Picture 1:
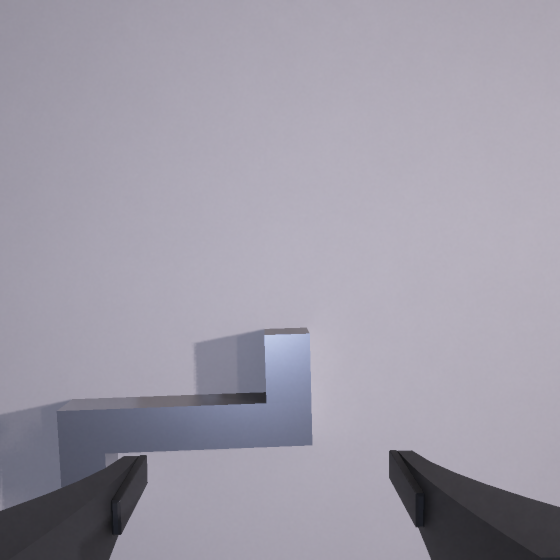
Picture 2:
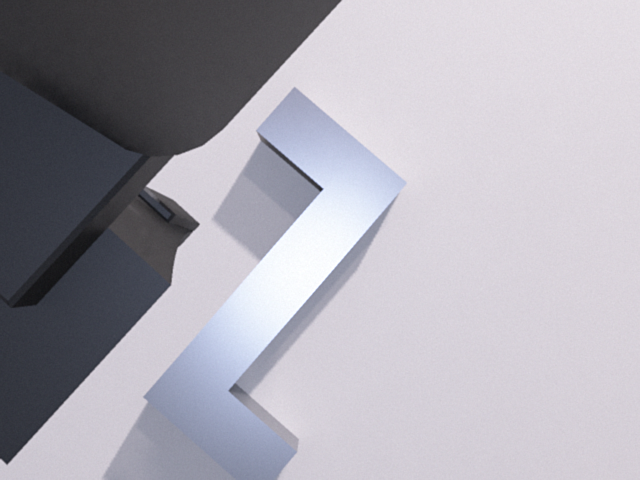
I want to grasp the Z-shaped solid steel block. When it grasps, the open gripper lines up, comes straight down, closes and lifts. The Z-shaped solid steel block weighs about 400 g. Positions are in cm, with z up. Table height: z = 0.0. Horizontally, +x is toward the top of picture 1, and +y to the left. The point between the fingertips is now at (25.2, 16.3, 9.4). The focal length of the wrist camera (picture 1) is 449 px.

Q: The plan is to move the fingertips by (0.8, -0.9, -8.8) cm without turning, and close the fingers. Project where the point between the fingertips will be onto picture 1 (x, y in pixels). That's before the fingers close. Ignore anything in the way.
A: (287, 355)

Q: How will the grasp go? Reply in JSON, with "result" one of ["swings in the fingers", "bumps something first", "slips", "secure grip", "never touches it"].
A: {"result": "secure grip"}

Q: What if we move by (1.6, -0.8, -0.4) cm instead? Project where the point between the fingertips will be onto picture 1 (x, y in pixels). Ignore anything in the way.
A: (299, 399)

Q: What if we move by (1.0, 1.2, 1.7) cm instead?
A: (214, 460)

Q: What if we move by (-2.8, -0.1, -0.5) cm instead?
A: (272, 556)

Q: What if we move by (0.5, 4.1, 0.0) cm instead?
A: (106, 450)

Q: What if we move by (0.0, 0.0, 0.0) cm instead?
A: (269, 467)

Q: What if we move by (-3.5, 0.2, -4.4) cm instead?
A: (264, 501)

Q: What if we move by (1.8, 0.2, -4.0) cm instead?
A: (263, 360)
